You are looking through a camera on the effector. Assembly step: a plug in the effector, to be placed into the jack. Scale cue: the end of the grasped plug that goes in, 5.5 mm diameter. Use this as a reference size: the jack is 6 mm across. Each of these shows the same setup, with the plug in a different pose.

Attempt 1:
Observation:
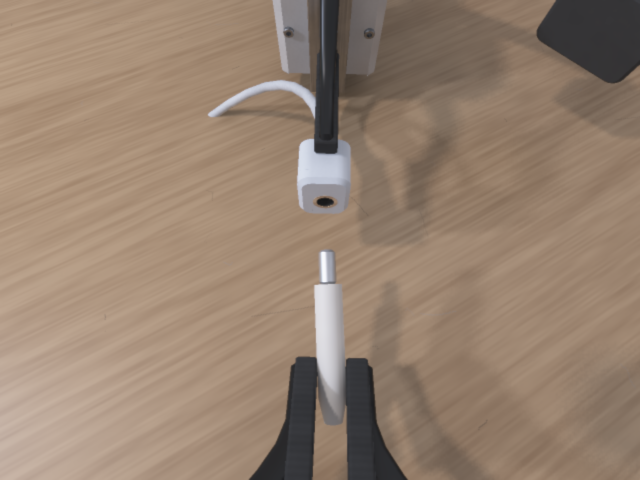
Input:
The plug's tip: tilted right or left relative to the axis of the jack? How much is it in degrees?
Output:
4° left
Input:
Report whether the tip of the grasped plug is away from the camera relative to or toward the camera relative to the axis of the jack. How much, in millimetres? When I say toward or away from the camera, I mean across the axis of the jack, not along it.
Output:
2 mm away
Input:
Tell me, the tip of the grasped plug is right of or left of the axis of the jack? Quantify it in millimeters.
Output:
1 mm right
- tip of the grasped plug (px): (326, 250)

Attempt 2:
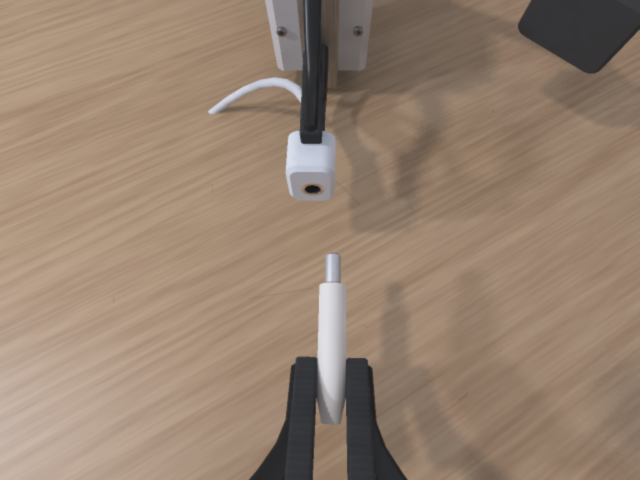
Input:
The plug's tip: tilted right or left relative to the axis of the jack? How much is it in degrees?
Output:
0°
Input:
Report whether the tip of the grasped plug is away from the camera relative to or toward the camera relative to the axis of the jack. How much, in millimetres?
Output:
2 mm away
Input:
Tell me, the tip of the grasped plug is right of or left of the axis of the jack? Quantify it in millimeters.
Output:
8 mm right
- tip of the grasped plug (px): (333, 254)

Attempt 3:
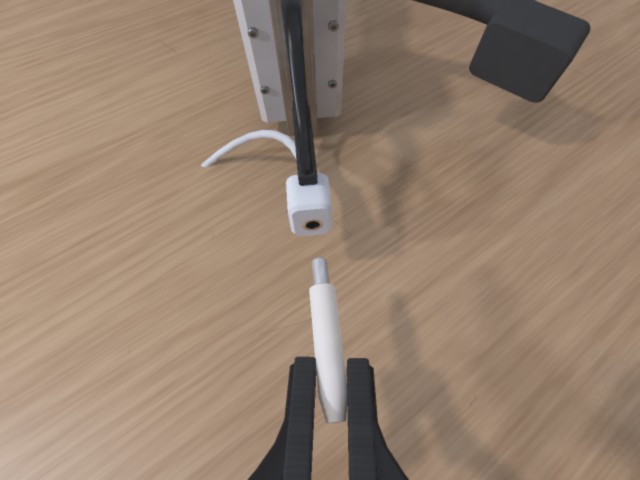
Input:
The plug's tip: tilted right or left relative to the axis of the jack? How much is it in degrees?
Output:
0°
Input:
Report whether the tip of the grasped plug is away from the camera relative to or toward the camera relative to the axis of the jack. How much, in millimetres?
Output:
9 mm toward
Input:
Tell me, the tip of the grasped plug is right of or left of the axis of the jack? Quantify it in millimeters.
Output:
1 mm right
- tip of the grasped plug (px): (319, 259)

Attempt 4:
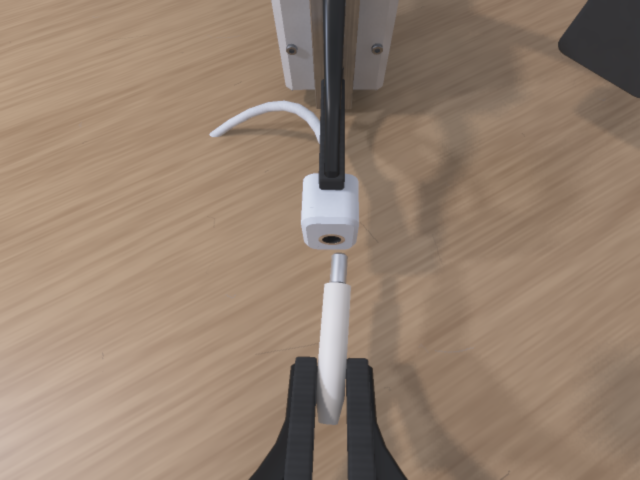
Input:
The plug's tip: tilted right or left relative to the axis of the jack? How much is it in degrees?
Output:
3° right
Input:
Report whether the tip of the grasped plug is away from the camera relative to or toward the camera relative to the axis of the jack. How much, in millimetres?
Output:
12 mm away
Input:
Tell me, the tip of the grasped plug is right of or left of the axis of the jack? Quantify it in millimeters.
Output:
3 mm right
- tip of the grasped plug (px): (339, 254)

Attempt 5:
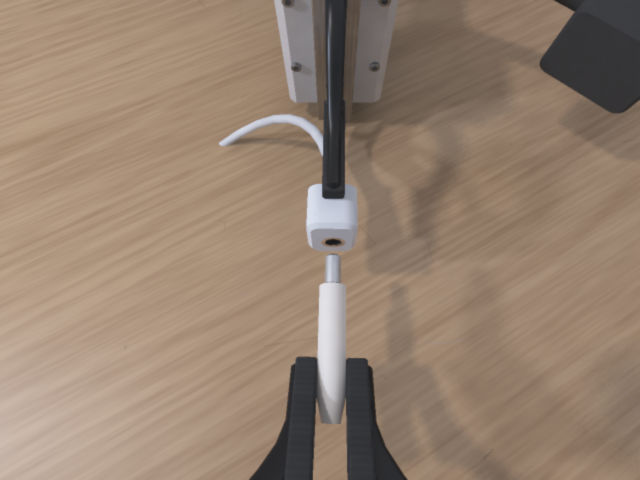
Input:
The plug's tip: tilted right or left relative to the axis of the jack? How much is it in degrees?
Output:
0°
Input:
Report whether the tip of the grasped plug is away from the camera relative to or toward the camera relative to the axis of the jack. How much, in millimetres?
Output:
0 mm
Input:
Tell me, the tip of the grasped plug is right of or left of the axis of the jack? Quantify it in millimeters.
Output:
0 mm
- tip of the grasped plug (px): (333, 255)

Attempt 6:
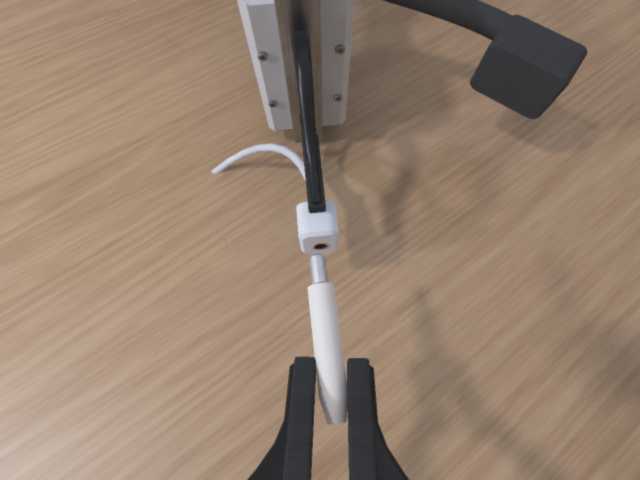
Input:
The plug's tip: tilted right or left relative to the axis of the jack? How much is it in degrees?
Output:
1° left
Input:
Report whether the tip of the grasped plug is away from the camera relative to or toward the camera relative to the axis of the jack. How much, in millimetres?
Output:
32 mm toward
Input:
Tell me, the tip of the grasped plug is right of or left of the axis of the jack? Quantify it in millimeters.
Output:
2 mm left
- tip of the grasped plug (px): (317, 255)

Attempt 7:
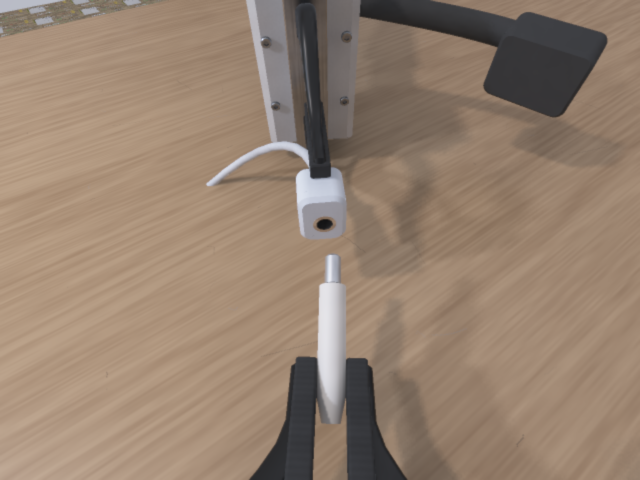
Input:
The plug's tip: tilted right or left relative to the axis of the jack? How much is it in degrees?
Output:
7° right
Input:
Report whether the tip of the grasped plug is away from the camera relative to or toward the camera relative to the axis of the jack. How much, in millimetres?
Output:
3 mm away
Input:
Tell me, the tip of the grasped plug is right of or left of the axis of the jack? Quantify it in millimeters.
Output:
2 mm right
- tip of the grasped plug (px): (333, 255)

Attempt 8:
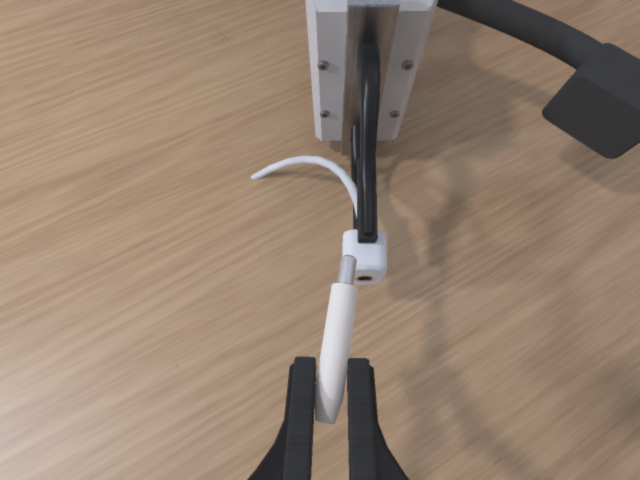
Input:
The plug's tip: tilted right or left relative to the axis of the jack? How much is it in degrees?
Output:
8° right
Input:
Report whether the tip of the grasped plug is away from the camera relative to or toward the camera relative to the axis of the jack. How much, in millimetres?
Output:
26 mm toward
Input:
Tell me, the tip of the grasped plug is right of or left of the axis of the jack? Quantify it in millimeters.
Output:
6 mm left
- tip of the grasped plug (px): (349, 256)
